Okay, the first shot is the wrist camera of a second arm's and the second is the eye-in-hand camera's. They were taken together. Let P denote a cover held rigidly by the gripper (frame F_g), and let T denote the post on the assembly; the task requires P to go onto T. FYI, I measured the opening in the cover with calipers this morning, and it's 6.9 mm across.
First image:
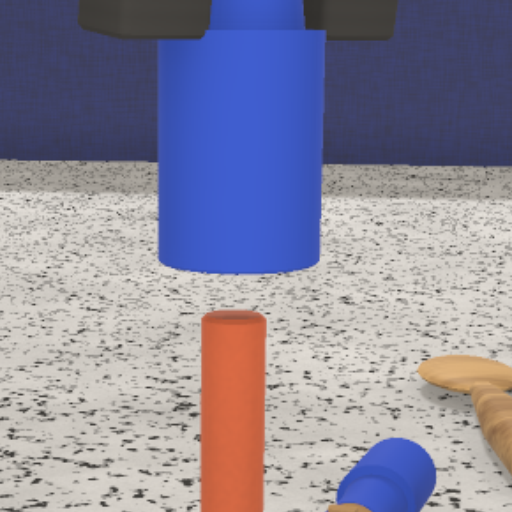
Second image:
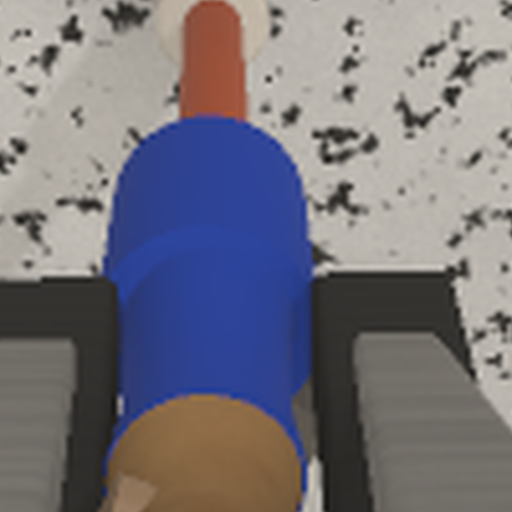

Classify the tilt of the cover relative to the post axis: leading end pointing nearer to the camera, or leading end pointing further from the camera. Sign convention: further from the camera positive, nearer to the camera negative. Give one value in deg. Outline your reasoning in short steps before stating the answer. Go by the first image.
If it were straight, the cover would be seen about 82° from end-on
It's seen about 81° from end-on
Its back end leans 82 - 81 = 1° nearer to the camera, so its leading end points further from the camera
Answer: 1
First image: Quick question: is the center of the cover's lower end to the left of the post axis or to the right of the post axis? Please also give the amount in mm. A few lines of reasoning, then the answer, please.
Leading end at (238, 261), post at (233, 314)
Gap along the axis ≈ 5.4 mm
Pushed straight on, it lands at (237, 316)
Its miss has a component of 4.0 px to the right
Scale that way ≈ 10.22 px/mm
Offset = 4.0 / 10.22 = 0.4 mm
Answer: right, 0.4 mm
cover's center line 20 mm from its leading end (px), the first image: (241, 50)
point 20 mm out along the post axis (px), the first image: (236, 108)
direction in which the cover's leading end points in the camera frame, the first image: [0.00, 0.98, 0.22]
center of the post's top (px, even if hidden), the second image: (214, 166)
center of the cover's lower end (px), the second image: (209, 204)
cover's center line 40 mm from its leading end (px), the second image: (204, 477)
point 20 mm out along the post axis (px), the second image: (216, 265)
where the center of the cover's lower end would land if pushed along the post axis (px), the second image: (209, 180)
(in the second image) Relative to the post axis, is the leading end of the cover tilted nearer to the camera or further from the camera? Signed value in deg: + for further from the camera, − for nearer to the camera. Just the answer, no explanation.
-1
